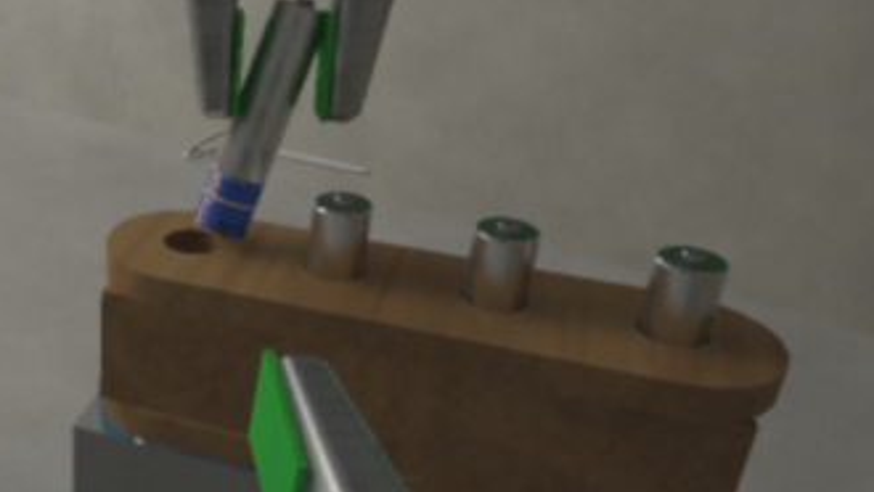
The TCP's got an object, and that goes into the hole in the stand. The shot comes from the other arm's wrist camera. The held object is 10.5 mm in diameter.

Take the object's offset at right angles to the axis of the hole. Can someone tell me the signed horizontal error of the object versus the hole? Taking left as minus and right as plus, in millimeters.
+5 mm
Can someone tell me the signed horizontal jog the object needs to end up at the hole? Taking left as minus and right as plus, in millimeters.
-5 mm
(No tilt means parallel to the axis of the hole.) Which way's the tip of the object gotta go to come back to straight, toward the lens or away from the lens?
Away
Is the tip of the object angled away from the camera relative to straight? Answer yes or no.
no
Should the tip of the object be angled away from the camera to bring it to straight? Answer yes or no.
yes
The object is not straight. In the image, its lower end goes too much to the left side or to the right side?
left
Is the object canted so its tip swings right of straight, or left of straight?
Left
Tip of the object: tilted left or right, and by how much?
Left by 16°
